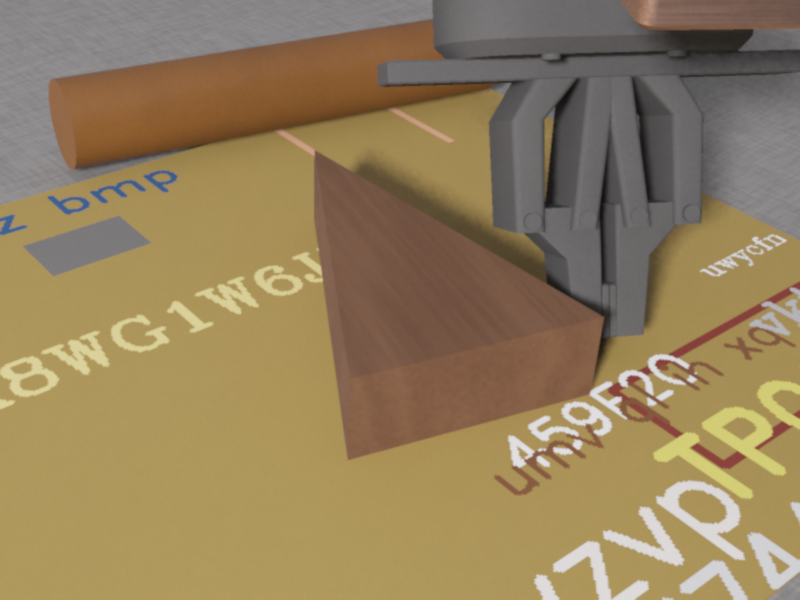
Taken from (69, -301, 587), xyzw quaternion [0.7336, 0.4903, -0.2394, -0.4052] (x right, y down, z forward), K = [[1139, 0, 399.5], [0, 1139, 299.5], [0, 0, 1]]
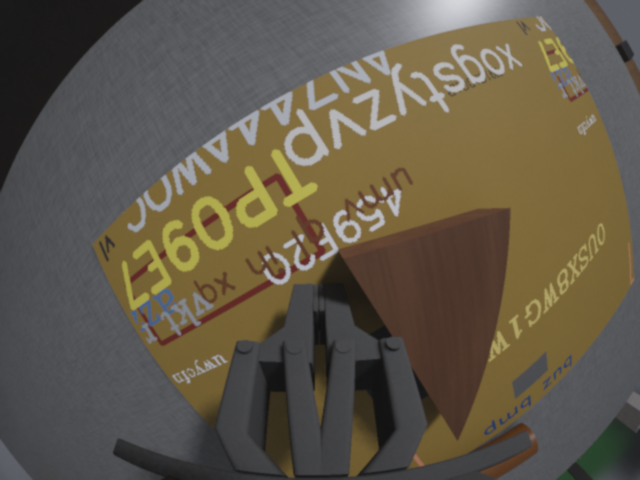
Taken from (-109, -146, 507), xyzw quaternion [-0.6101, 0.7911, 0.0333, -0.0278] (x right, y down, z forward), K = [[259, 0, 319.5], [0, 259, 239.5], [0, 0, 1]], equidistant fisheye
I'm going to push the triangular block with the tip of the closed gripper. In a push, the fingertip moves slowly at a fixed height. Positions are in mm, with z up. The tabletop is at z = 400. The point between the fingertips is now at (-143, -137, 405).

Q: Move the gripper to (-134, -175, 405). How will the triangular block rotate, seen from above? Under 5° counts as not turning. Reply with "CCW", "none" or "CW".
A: CW

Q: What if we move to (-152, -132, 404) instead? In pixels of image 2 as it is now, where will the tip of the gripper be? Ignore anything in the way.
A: (310, 323)

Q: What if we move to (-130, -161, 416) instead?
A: (372, 264)

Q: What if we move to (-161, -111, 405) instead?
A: (272, 351)

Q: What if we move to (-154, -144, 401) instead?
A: (340, 317)
